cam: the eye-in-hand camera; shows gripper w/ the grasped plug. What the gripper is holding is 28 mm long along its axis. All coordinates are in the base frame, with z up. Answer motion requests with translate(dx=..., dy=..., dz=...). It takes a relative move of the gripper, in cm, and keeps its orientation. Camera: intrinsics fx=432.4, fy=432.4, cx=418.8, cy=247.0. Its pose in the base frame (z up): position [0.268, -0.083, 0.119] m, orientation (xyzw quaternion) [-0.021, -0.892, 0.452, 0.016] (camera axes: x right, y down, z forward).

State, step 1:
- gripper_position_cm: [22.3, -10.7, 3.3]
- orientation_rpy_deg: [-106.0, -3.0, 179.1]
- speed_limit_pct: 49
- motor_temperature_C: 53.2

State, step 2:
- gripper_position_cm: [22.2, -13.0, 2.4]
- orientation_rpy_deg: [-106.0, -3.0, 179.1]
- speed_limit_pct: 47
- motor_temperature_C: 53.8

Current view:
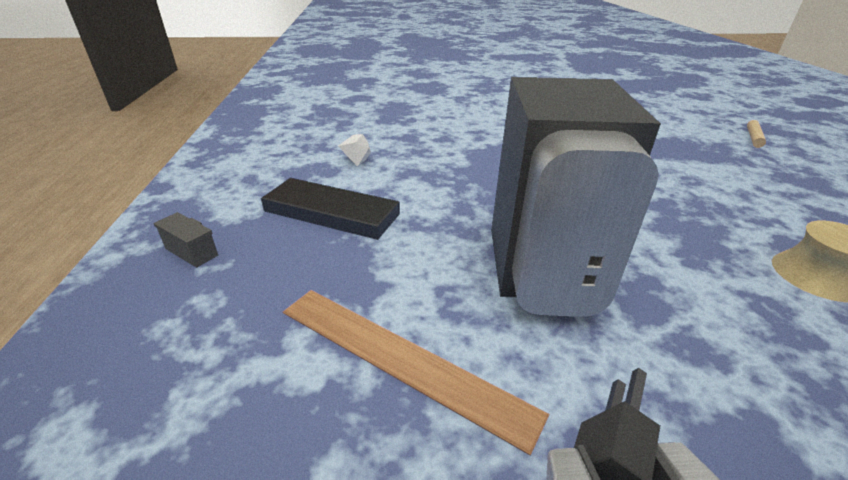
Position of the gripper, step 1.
[22.3, -10.7, 3.3]

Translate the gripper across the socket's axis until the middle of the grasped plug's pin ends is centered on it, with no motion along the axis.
translate(dx=-0.2, dy=0.0, dz=0.0)
